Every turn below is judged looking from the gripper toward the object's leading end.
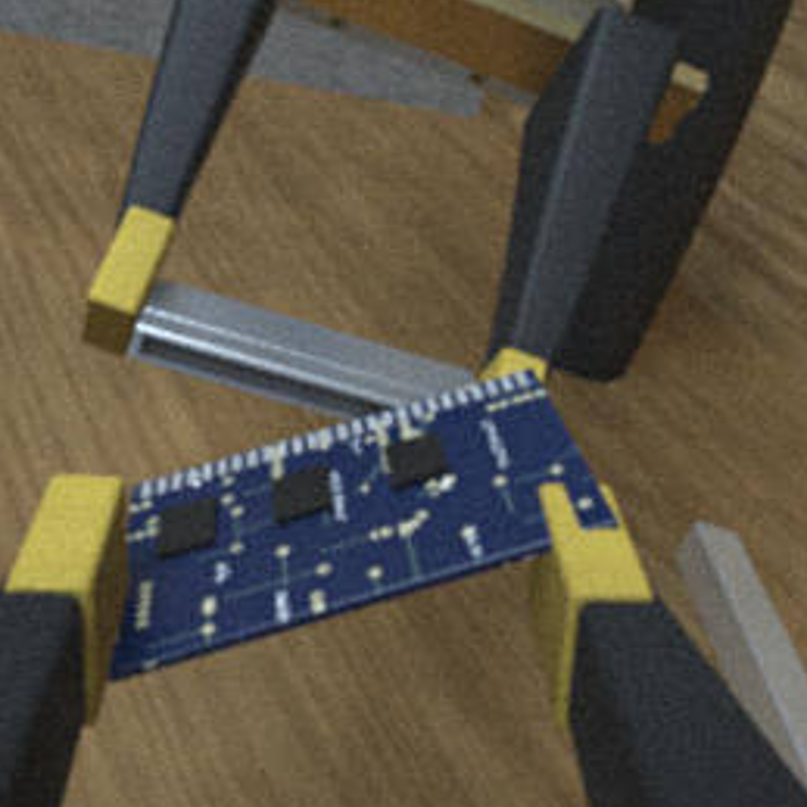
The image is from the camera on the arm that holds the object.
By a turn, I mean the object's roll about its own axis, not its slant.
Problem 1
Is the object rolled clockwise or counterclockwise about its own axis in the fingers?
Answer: Counterclockwise

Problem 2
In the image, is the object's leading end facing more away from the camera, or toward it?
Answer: Away

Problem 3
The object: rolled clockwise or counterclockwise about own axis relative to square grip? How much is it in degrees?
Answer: Counterclockwise, 17 deg
